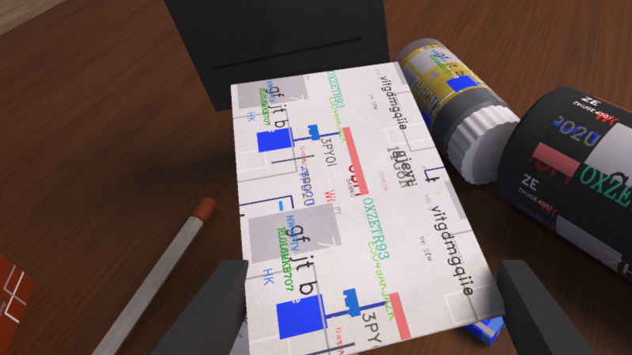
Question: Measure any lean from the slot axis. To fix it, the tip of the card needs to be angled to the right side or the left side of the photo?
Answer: It needs to be angled to the right side.
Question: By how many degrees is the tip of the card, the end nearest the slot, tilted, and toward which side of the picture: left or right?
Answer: 3° to the left
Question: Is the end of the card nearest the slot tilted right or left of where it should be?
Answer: left
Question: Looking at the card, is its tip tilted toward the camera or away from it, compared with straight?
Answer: toward
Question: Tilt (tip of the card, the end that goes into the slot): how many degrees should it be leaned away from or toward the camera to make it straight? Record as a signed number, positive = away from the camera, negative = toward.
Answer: 8°
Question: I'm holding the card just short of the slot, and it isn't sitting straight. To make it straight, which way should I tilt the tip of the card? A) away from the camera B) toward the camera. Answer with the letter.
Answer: A
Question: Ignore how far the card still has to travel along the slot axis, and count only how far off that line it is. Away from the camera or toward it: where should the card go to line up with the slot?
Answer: Away from it
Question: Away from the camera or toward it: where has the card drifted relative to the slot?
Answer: Toward it
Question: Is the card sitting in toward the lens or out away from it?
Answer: in
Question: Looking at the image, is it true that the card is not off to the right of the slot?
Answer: No
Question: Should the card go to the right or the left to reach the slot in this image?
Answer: The left
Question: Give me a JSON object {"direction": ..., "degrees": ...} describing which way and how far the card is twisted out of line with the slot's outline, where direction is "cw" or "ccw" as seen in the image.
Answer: {"direction": "cw", "degrees": 7}
